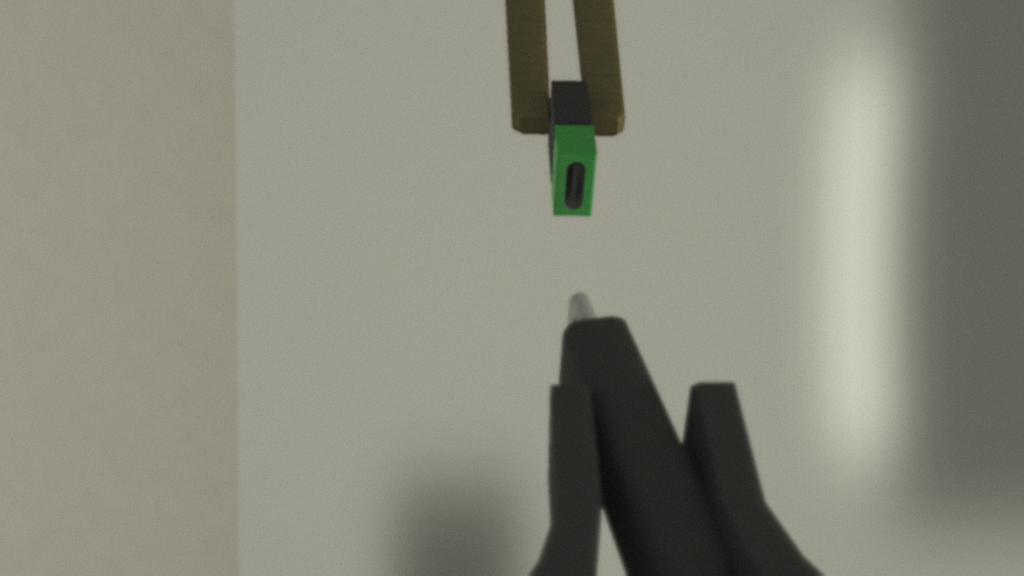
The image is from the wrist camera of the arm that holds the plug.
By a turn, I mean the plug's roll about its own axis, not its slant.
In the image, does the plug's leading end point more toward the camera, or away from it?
away
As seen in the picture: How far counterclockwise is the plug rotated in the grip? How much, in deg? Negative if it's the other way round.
-2
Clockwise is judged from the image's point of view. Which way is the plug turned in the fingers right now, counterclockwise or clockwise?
clockwise
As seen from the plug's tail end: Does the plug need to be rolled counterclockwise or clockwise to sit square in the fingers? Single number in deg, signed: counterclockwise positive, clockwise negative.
2
